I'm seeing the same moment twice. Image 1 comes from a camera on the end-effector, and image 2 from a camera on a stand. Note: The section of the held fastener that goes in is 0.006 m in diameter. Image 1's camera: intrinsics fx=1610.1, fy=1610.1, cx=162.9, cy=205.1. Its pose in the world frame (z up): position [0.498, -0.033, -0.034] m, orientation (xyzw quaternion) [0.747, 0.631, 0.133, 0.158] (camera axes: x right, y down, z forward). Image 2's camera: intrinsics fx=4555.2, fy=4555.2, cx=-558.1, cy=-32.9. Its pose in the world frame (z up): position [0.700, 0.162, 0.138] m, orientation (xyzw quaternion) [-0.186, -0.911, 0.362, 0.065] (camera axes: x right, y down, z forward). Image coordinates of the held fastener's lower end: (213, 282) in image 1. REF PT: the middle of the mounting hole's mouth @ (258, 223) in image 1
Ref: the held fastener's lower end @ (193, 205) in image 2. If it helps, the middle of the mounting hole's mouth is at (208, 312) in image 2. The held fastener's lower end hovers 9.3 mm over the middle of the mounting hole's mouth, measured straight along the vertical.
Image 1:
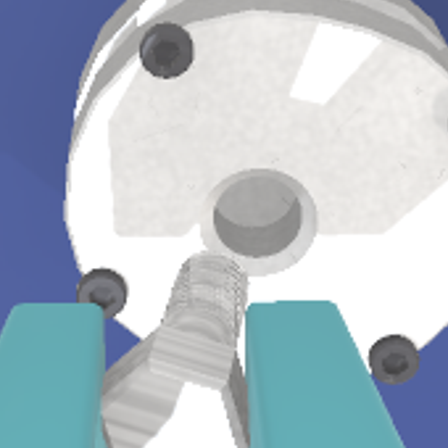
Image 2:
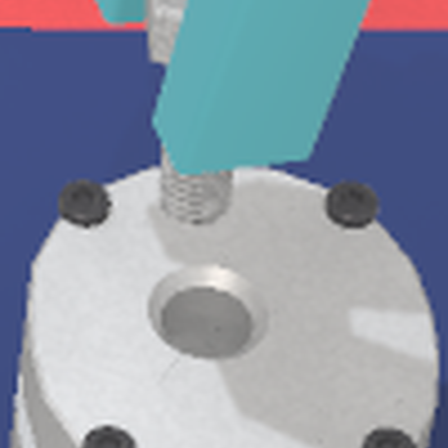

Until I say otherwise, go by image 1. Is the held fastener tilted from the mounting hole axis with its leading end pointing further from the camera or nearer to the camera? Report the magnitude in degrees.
Further, 1°
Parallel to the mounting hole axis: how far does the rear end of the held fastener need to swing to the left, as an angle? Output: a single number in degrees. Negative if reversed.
-9
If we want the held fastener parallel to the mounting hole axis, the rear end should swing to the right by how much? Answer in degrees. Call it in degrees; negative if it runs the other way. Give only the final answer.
9
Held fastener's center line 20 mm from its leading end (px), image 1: (175, 410)
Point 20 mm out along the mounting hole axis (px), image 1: (273, 337)
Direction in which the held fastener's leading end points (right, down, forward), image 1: [0.16, -0.39, 0.91]
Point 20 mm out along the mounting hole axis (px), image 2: (234, 154)
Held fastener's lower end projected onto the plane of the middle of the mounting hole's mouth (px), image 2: (182, 278)
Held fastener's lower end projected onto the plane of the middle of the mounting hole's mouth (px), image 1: (210, 232)
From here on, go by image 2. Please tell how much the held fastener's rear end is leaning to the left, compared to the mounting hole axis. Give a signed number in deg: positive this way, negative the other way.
3
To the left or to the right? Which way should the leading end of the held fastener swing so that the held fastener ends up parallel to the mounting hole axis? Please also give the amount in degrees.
Left, 3°
